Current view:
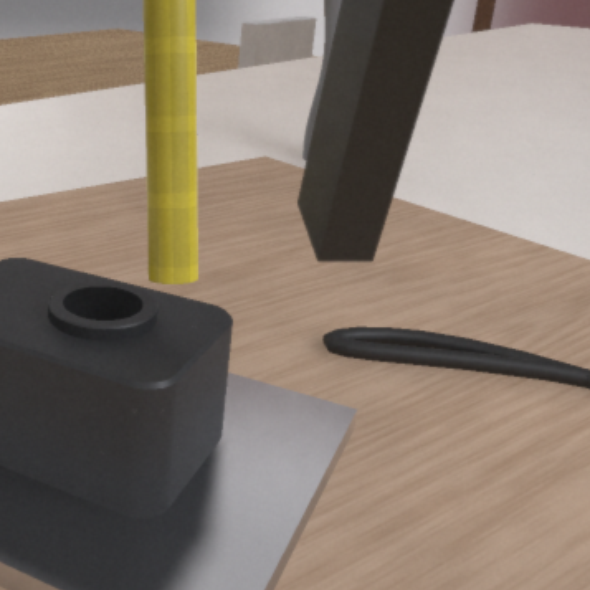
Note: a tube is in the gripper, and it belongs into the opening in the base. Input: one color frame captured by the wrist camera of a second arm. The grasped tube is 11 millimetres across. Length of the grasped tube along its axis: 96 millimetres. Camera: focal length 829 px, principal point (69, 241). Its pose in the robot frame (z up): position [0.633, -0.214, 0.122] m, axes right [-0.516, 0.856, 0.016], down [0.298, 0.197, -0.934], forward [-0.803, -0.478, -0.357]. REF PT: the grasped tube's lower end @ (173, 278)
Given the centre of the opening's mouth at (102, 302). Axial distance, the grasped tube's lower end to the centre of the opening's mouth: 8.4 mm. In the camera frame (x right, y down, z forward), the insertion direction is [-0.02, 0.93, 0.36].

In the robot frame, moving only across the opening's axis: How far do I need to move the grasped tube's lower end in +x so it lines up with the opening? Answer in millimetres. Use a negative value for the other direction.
3.6

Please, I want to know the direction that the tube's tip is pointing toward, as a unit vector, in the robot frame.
[0.14, 0.14, -0.98]

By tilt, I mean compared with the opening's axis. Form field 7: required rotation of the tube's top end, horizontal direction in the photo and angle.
Right, 4°

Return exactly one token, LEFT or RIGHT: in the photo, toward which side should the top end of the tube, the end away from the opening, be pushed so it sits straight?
RIGHT

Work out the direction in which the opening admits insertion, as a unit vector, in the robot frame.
[0.00, 0.00, -1.00]

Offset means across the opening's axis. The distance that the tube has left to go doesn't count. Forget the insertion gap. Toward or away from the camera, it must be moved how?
Away from the camera

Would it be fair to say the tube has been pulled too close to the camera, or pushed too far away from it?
pulled

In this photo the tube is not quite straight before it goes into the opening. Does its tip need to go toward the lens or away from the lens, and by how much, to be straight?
Away from the lens, 11°

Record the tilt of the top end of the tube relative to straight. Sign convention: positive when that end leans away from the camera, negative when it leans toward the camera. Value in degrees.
11°

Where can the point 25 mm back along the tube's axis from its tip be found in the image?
(171, 165)

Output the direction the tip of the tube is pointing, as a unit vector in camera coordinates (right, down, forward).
[0.04, 0.98, 0.17]

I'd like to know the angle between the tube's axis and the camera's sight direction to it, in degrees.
77

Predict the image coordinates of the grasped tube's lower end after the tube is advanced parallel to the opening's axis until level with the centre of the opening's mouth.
(170, 313)
